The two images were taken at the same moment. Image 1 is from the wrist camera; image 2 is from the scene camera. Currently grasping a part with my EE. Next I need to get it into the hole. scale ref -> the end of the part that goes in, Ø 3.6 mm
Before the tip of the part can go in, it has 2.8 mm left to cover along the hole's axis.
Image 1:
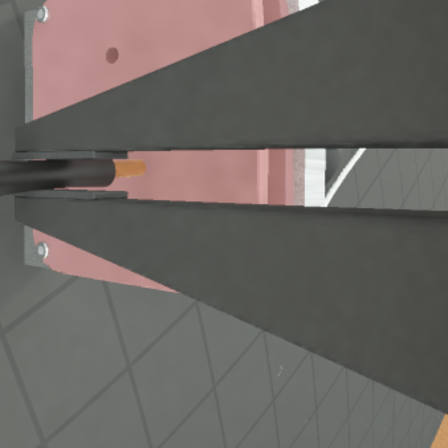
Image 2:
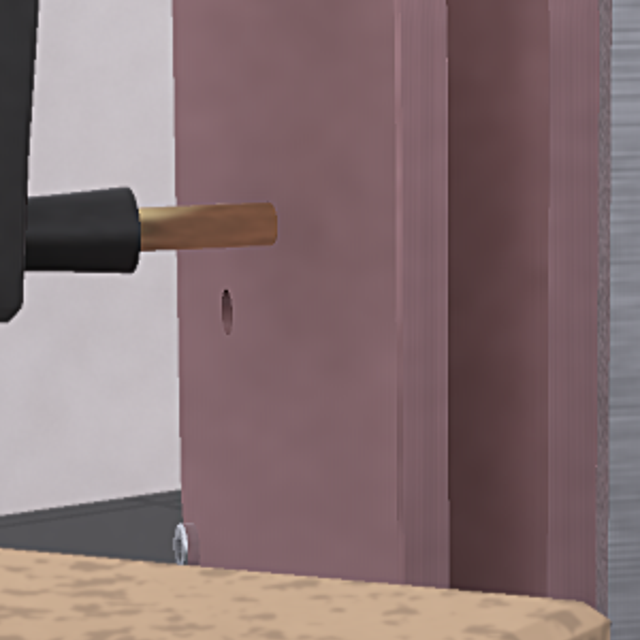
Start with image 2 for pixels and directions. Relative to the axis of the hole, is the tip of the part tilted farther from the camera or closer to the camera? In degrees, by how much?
3.2° farther
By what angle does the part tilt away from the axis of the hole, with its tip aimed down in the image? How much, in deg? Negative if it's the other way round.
-0.5
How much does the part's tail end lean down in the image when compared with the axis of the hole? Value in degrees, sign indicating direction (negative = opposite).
0.5
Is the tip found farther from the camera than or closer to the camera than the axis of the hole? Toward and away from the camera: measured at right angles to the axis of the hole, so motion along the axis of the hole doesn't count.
Closer
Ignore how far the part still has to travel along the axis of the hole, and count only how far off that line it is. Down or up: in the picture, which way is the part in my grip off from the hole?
up
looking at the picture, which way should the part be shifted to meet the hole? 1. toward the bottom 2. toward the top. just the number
1
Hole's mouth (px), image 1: x=112, y=55
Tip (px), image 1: x=140, y=167
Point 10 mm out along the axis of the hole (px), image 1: x=83, y=50
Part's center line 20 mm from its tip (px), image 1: x=77, y=172
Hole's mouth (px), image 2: x=227, y=312
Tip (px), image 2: x=271, y=223
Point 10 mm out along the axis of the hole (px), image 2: x=118, y=316
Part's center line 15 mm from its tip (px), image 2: x=97, y=231
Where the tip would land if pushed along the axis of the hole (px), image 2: x=304, y=222
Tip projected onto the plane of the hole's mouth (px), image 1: x=147, y=167
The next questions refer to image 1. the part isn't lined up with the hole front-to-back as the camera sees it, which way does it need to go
back, away from the camera
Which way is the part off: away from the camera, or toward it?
toward
